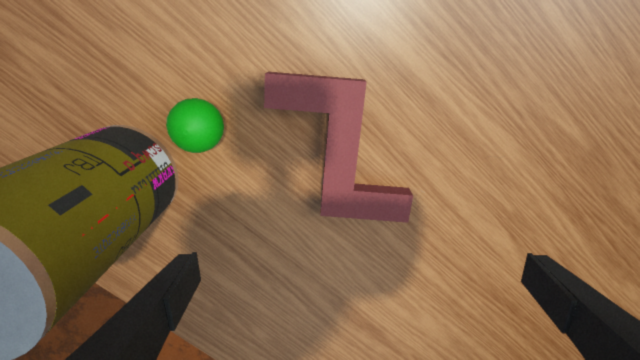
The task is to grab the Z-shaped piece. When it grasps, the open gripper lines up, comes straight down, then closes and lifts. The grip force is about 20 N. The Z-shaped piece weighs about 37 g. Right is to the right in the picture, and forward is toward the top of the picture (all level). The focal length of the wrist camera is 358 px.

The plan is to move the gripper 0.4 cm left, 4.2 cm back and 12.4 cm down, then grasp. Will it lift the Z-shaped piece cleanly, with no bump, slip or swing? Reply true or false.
false
